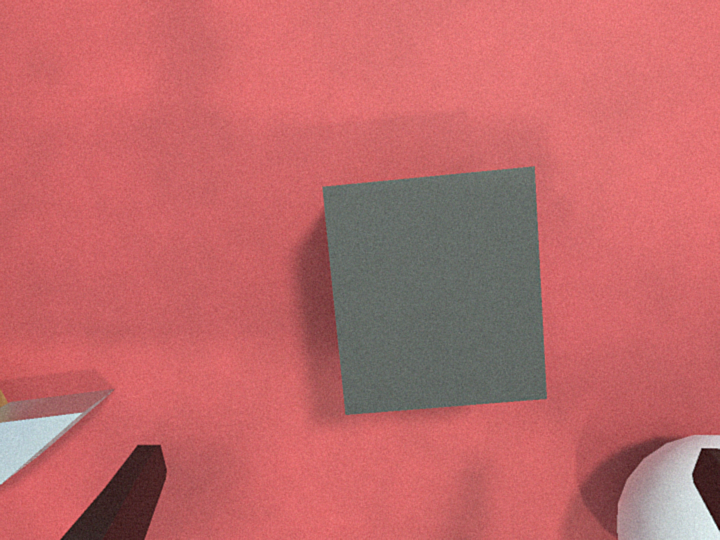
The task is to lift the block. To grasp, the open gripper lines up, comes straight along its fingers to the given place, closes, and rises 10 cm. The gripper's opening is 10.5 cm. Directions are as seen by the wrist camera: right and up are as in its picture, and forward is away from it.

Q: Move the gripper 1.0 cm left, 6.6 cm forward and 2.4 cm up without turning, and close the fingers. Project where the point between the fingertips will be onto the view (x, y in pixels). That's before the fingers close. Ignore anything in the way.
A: [369, 310]

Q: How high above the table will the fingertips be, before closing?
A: 2.0 cm

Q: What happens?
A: It's held firmly, and lifts cleanly.

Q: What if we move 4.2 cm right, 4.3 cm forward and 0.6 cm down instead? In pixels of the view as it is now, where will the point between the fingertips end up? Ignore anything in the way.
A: [558, 425]

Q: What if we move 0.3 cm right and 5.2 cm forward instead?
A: [415, 397]

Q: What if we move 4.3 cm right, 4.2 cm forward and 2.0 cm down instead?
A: [563, 478]
